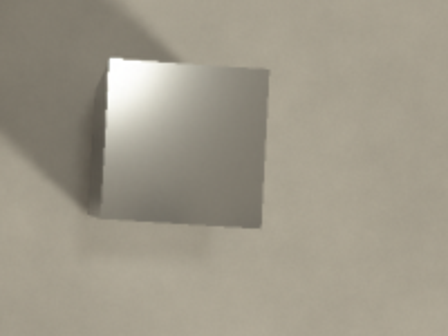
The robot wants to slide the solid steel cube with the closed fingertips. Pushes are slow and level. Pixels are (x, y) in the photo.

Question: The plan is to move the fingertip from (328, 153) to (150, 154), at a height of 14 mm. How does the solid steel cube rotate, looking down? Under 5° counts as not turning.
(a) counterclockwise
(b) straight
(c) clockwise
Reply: b
